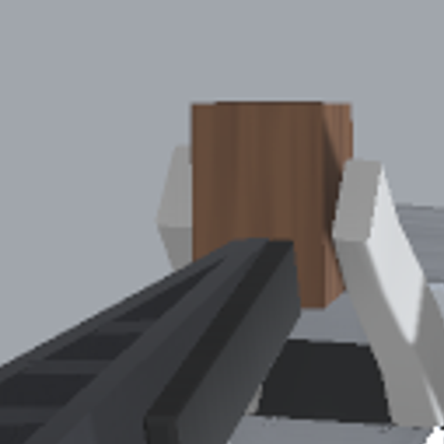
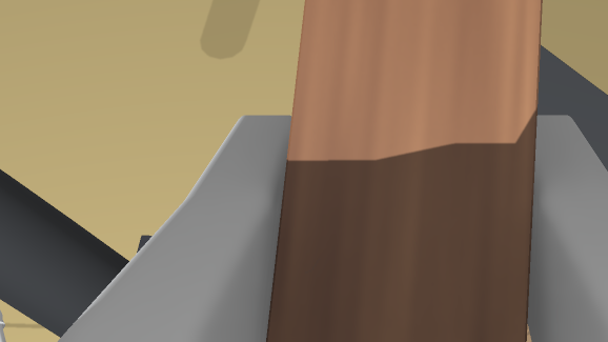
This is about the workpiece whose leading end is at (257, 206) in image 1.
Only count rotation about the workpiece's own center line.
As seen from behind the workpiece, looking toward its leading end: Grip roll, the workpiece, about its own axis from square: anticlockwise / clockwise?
Clockwise
